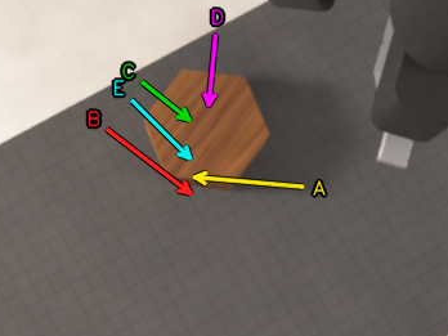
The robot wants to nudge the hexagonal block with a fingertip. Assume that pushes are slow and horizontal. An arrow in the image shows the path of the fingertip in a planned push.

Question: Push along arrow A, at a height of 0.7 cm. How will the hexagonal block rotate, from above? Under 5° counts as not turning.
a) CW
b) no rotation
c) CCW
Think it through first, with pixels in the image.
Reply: The push goes from [302, 186] to [195, 177].
In the image, it goes mostly left.
The center of mass is at [206, 131].
The push's line passes below the center of mass.
Pushing left, below the center of mass, turns it clockwise.
Answer: a
